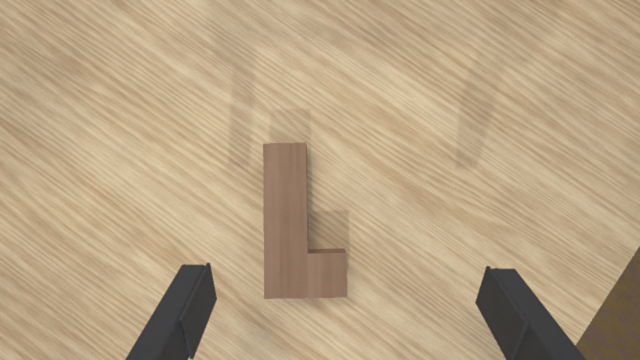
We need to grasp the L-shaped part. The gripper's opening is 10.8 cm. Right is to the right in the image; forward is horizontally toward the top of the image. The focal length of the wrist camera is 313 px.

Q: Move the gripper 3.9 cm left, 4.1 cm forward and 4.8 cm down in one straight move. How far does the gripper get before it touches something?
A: About 6.4 cm

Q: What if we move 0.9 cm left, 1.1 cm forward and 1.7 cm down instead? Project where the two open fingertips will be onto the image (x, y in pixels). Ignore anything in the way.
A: (207, 246) and (439, 249)
